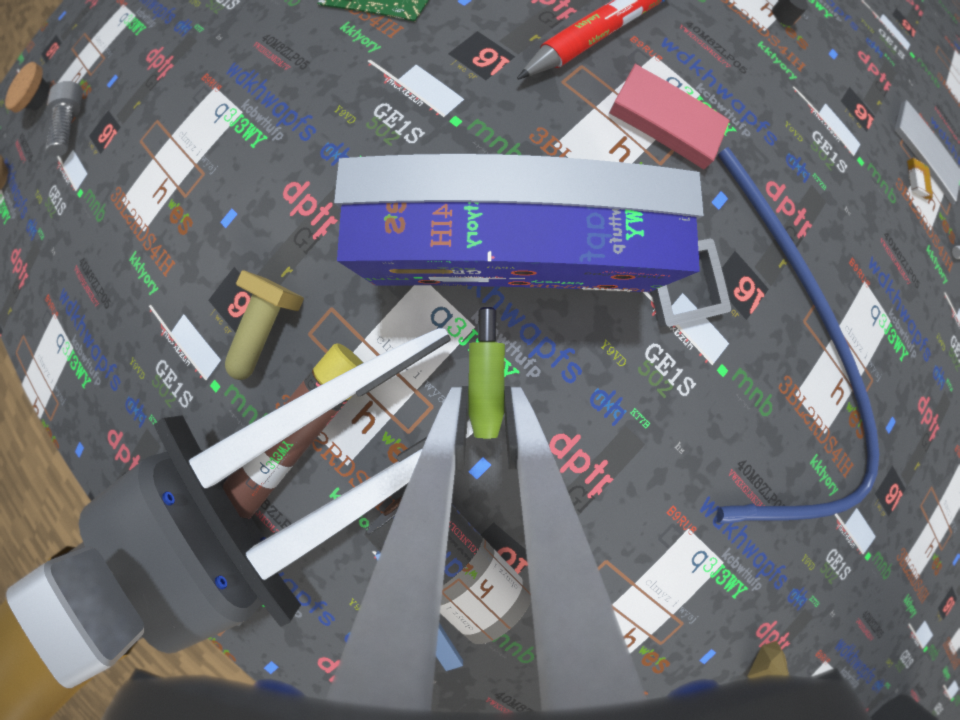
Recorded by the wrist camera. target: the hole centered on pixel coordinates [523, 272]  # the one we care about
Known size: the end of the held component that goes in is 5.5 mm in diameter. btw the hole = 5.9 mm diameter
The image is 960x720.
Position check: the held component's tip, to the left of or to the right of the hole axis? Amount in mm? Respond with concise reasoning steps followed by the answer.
Tip at (487, 307), hole at (523, 272)
Gap along the axis ≈ 11.0 mm
Pushed straight in, it lands at (488, 272)
Its miss has a component of 35.6 px to the left
Scale that way ≈ 3.26 px/mm
Offset = 35.6 / 3.26 = 10.9 mm
Answer: left, 10.9 mm
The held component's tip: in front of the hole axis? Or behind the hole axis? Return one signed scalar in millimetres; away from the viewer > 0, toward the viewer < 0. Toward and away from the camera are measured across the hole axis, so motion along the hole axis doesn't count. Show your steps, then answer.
Tip at (487, 307), hole at (523, 272)
Gap along the axis ≈ 11.0 mm
Pushed straight in, it lands at (488, 272)
Its miss has a component of 0.2 px away from the viewer
Scale that way ≈ 0.6 px/mm
Offset = 0.2 / 0.6 = 0.3 mm
Answer: +0.3
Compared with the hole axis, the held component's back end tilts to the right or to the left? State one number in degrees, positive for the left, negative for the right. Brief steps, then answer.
Tip at (487, 307)
30 mm back along its center line: (486, 406)
If it were straight, that would be at (485, 406)
The difference has a component of 1.0 px to the right
At about 3.29 px/mm, that's 1.0 / 3.29 = 0.3 mm
Its back end leans asin(0.3 / 30) = 1° that way, so its tip points to the left
Answer: -1
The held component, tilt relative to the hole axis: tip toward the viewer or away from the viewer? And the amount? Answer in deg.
away, 3°
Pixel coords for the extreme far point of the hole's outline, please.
(523, 274)
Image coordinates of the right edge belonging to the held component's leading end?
(493, 307)
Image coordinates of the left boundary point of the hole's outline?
(514, 272)
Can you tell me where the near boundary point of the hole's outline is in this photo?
(524, 271)
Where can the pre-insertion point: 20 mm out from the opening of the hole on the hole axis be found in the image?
(522, 338)
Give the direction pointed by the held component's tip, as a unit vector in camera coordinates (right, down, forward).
[0.01, -1.00, 0.06]
